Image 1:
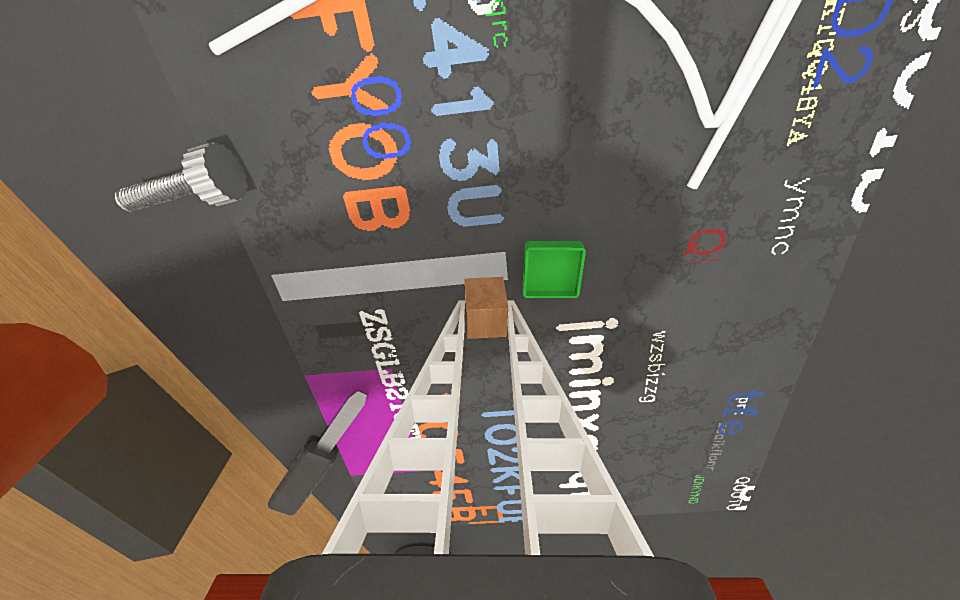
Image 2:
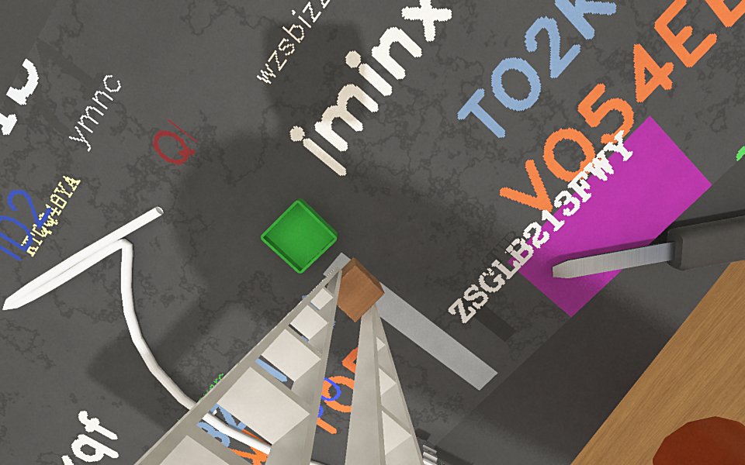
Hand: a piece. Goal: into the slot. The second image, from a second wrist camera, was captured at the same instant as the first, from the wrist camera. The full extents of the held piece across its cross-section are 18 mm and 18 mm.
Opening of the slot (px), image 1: [553, 273]
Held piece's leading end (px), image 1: [483, 291]
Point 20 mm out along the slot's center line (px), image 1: [559, 295]
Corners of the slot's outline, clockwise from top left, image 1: [529, 250], [583, 250], [576, 296], [525, 295]
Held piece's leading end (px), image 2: [353, 282]
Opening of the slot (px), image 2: [298, 238]
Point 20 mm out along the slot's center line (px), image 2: [290, 250]
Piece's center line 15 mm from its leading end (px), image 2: [354, 289]
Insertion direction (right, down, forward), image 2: [-0.03, -0.25, 0.97]
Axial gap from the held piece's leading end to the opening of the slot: 7.8 mm
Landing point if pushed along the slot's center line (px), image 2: [354, 276]
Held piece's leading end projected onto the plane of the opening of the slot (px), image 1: [483, 283]

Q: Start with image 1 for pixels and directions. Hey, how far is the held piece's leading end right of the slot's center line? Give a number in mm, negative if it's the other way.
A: -34.4

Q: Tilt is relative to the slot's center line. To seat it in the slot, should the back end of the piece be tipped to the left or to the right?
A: left

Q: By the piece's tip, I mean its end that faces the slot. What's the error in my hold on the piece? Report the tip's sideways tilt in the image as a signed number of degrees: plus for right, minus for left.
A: -3°

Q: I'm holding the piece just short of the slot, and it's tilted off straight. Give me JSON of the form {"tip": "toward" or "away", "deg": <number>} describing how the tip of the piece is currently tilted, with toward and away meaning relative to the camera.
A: {"tip": "toward", "deg": 10}

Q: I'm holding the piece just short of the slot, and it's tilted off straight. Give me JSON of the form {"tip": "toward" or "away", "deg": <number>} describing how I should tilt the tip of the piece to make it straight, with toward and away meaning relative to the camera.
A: {"tip": "away", "deg": 10}

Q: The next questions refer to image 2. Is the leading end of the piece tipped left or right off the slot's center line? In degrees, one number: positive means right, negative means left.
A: 0
